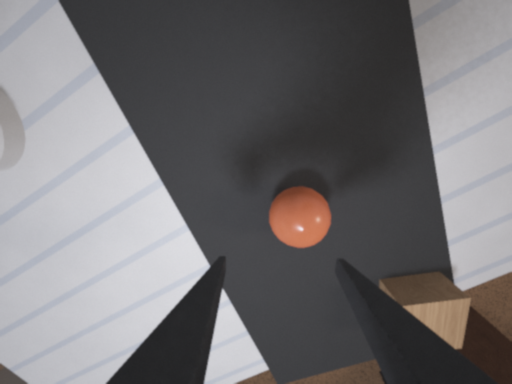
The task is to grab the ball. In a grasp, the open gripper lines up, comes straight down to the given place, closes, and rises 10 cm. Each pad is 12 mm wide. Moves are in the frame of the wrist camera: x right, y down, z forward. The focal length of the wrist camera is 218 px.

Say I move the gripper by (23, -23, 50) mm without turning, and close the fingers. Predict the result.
It's held firmly, and lifts cleanly.

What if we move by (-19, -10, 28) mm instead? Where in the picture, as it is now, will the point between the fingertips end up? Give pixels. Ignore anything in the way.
(252, 238)

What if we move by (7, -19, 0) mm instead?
(291, 233)

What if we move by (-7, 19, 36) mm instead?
(266, 271)

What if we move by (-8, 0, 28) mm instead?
(266, 251)
